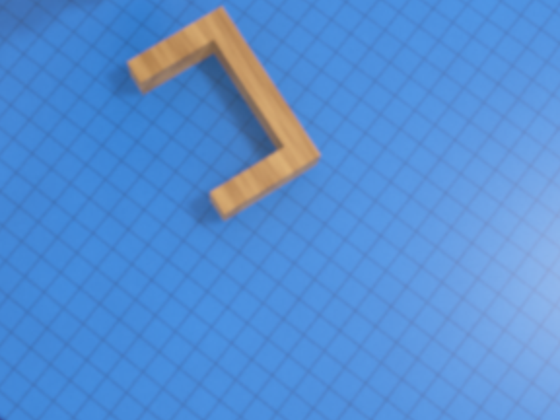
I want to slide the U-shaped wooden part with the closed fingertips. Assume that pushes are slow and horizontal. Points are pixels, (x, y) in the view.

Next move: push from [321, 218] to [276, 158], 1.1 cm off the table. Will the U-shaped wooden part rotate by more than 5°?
No

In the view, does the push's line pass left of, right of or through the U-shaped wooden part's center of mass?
Through it

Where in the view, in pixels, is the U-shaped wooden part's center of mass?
[236, 105]

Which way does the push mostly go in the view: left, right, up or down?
up
